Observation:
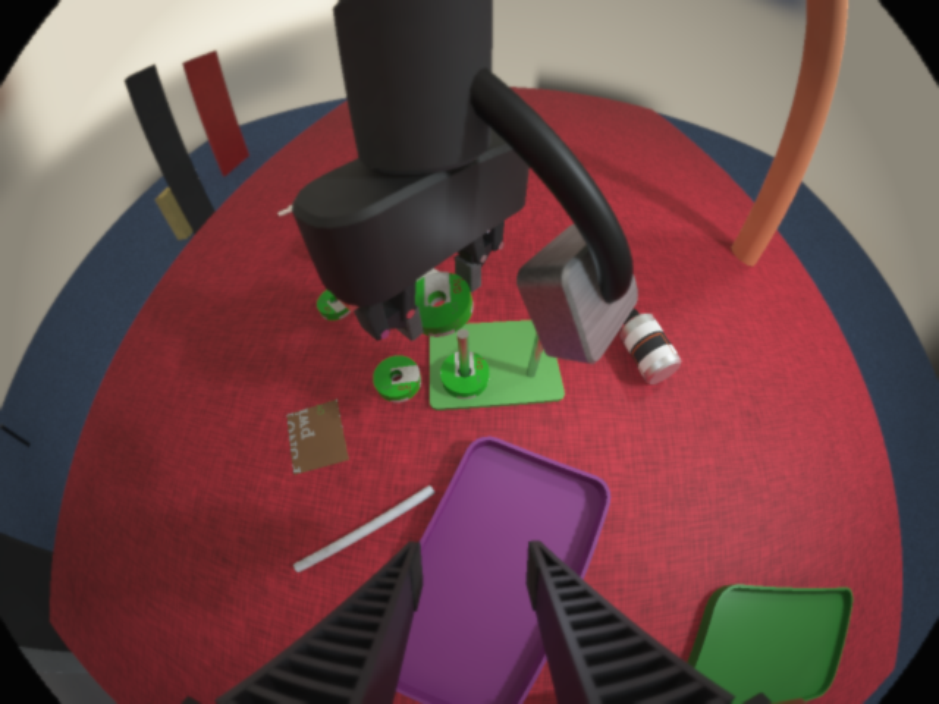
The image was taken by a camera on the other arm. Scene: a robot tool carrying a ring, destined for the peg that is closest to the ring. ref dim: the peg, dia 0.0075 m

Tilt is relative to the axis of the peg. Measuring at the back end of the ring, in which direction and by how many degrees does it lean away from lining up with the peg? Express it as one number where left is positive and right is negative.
+9°
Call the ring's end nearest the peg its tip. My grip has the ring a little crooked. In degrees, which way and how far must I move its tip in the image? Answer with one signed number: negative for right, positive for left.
9°
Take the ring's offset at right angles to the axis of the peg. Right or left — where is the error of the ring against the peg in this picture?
Left
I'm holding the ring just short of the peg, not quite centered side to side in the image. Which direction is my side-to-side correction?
Rightward.
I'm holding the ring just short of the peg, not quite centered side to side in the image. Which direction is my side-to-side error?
Leftward.
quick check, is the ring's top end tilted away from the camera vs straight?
no
